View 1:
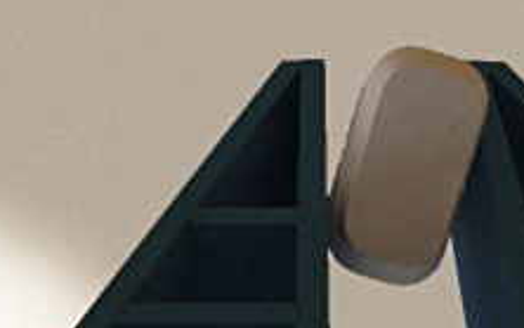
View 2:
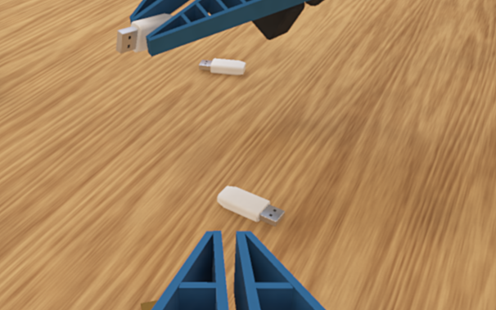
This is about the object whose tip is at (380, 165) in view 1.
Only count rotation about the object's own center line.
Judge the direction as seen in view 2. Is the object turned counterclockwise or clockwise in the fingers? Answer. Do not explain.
counterclockwise
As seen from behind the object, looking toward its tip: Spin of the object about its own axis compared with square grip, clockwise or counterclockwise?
clockwise
